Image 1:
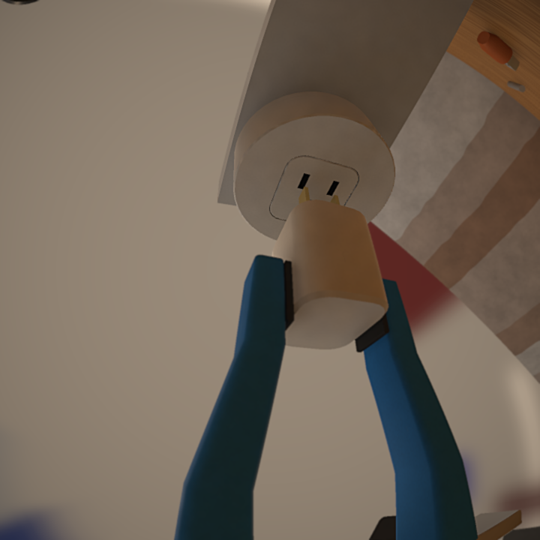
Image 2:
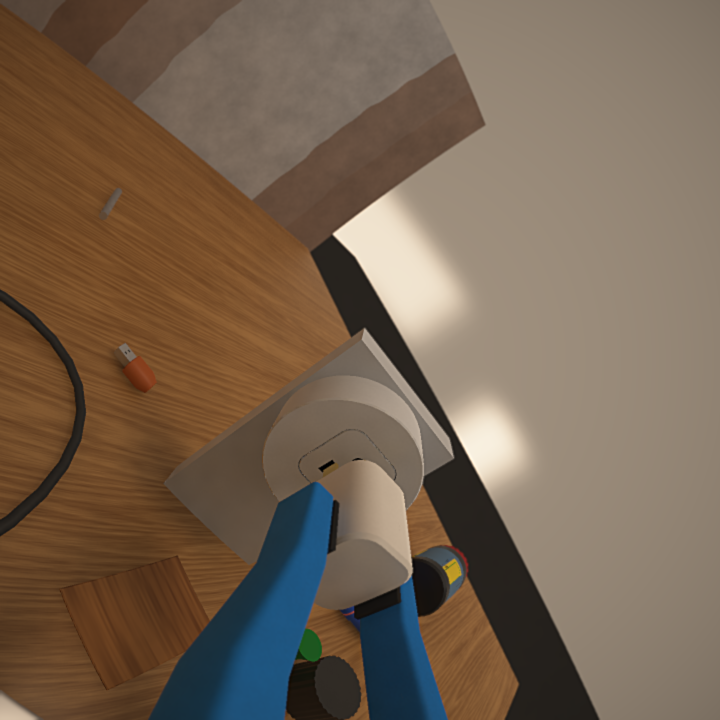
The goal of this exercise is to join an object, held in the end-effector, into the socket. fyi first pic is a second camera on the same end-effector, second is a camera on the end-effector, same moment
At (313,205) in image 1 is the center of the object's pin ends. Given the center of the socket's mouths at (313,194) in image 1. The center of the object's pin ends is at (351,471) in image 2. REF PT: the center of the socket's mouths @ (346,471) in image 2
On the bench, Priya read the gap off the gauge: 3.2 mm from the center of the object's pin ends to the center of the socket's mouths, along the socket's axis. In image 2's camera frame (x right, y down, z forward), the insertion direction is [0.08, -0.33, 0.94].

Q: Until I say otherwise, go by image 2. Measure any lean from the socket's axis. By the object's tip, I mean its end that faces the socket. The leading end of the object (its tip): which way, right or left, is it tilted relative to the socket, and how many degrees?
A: Left, 4°
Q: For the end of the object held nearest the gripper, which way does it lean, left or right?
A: right
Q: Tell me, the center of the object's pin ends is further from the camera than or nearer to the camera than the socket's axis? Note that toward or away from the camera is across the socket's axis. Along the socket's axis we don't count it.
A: Nearer
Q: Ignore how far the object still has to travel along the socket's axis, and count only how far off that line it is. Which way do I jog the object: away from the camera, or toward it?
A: away
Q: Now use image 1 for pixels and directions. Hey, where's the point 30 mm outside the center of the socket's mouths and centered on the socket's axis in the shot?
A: (328,250)
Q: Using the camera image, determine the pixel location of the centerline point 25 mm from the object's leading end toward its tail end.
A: (319,253)
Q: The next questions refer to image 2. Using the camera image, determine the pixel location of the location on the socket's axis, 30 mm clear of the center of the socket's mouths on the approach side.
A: (337,520)
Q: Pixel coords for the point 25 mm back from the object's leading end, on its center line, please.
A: (349,513)
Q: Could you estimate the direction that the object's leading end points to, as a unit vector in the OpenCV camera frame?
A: [0.01, -0.36, 0.93]
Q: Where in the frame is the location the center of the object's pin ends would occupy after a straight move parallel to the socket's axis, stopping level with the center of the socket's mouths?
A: (352,466)
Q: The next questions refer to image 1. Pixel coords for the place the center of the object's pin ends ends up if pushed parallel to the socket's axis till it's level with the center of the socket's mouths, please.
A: (311,200)
